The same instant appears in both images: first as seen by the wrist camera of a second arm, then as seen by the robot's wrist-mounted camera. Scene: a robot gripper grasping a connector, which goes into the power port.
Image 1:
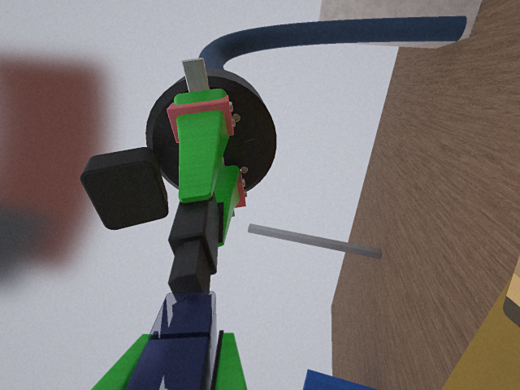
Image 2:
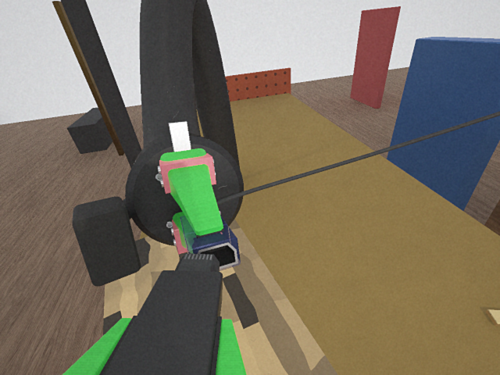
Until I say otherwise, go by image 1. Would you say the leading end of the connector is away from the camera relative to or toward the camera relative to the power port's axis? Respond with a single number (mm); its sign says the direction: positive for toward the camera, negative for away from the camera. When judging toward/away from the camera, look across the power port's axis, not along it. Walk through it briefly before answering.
Image 1: tip at (187, 293), power port at (192, 323)
Image 2: tip at (199, 263), power port at (215, 258)
Let g be the gap along the axis, d the offset away from image 1's camera, and s the offset to the right in image 1
s ≈ -3.2 mm
In image 1 it looks 6.6 mm out along the axis: 0.65 g - 0.76 d - 0.02 s = 6.6
In image 2 it looks -6.0 mm across the axis (right is positive): 1.0 d + 0.04 s = -6.0
Solving: g = 3.2 mm, d = -5.9 mm
Answer: +5.9
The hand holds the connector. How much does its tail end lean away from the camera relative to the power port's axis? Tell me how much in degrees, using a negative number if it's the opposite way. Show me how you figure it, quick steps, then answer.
Tip at (187, 293)
30 mm back along its center line: (198, 224)
If it were straight, that would be at (202, 245)
The difference has a component of 21.8 px toward the camera
At about 2.5 px/mm, that's 21.8 / 2.5 = 8.7 mm
Its tail end leans asin(8.7 / 30) = 17° that way, so its tip points away from the camera
Answer: -17
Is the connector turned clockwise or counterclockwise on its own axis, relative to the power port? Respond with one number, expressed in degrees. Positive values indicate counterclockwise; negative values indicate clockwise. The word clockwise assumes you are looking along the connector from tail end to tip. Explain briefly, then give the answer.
Across its tip, its midline runs from (173, 296) to (202, 291)
Matched to the power port, that would run from (172, 294) to (202, 293)
So it's rolled about 10° clockwise
Answer: -10
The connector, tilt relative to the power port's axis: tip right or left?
right
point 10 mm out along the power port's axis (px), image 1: (198, 299)
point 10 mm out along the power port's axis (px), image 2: (222, 271)
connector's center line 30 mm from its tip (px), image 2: (178, 331)
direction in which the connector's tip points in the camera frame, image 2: [-0.04, -0.23, 0.97]
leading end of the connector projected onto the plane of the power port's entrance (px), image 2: (198, 259)
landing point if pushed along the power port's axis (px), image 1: (185, 301)
